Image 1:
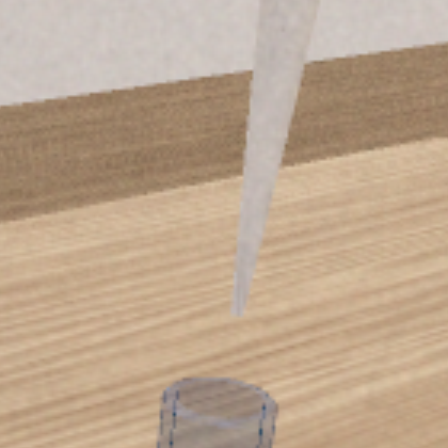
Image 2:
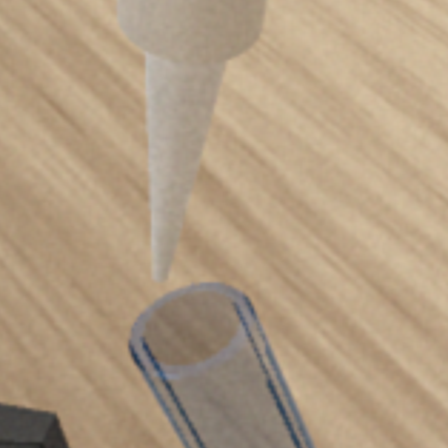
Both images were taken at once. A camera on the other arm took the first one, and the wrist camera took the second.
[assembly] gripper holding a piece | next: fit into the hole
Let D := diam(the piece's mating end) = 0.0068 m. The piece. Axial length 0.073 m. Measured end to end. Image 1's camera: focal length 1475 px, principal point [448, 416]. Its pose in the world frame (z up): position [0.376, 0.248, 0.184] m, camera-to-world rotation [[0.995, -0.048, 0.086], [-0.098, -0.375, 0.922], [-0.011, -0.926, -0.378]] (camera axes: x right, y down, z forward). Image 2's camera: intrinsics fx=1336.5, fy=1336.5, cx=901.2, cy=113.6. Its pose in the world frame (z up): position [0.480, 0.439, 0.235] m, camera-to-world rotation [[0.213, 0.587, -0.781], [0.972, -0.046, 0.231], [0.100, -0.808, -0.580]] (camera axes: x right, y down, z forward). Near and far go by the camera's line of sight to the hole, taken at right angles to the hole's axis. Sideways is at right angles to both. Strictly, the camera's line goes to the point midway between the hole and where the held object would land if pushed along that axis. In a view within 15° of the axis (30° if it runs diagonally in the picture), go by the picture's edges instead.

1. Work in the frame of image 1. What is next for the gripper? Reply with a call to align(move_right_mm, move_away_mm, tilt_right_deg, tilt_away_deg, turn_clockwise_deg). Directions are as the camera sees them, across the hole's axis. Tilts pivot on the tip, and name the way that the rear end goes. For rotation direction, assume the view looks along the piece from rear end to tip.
align(-0.6, 0.1, -3, -20, 0)
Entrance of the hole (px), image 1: [220, 398]
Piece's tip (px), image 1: [236, 315]
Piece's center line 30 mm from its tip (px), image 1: [284, 28]
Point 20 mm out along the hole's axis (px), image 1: [241, 221]
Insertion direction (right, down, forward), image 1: [-0.17, 0.90, 0.40]
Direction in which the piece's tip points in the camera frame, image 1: [-0.17, 0.98, 0.07]
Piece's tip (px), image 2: [160, 276]
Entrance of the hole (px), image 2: [191, 327]
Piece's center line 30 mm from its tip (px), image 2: [183, 81]
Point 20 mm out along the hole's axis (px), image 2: [130, 207]
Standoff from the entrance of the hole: 9.8 mm
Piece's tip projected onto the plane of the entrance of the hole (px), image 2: [189, 332]
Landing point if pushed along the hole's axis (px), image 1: [226, 400]
